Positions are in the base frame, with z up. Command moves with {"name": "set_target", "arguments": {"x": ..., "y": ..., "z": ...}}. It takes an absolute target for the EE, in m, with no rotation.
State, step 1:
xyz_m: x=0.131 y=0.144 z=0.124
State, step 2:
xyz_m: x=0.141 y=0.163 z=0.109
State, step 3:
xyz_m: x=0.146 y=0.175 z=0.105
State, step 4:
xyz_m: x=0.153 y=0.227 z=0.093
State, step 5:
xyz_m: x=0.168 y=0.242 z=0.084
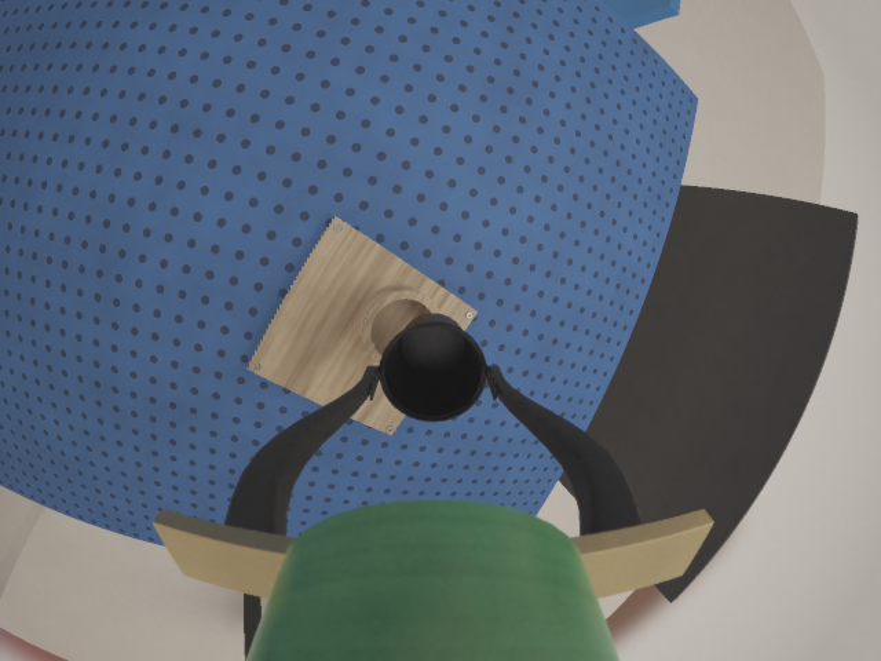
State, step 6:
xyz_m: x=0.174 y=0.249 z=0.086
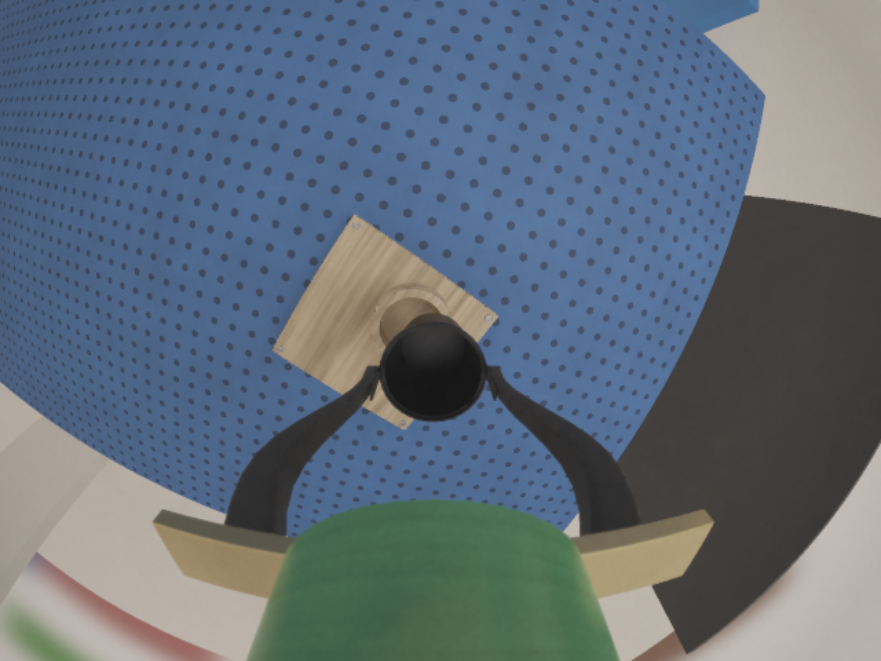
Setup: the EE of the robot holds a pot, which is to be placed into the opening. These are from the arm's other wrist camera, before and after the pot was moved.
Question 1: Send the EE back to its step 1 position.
{"name": "set_target", "arguments": {"x": 0.131, "y": 0.144, "z": 0.124}}
